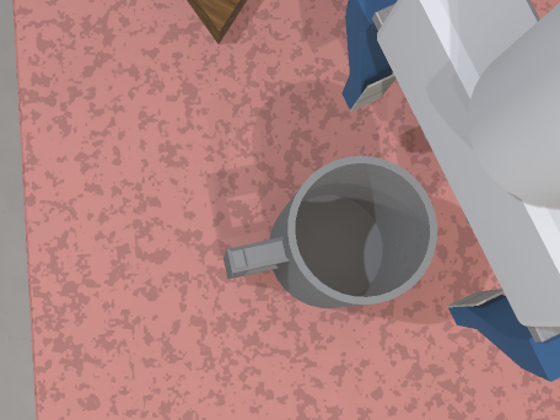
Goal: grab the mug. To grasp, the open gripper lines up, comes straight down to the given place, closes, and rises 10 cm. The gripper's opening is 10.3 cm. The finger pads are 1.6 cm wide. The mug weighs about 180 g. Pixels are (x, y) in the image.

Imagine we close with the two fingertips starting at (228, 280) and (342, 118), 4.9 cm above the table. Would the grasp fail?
No
